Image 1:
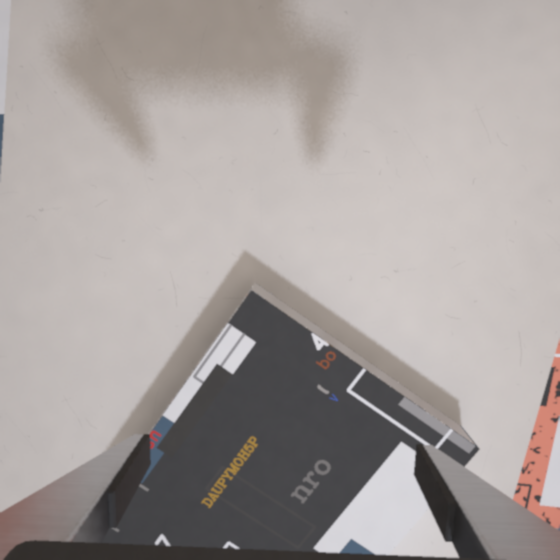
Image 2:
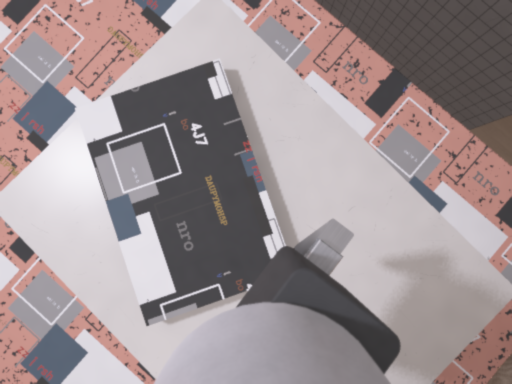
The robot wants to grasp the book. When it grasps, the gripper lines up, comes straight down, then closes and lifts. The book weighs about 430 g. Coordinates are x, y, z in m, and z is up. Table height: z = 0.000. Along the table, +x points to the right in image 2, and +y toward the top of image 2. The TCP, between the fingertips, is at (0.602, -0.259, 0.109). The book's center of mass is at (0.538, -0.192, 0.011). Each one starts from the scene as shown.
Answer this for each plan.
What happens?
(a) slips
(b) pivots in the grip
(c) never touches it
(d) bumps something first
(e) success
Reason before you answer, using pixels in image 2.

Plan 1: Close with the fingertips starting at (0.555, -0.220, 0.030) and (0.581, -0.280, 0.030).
Open fingertips: (201, 223) and (233, 300)
Their height above the table: 0.030 m
Way in: clear.
Between the pads: nothing. They close 0.009 m short of it.
Answer: c

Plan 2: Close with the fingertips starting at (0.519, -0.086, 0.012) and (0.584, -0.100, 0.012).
Open fingertips: (165, 70) and (238, 85)
Their height above the table: 0.012 m
Way in: clear.
The fingers overlap it by 0.009 m from their tips.
They meet a corner or a slope.
That's too steep for friction to hold.
Answer: a
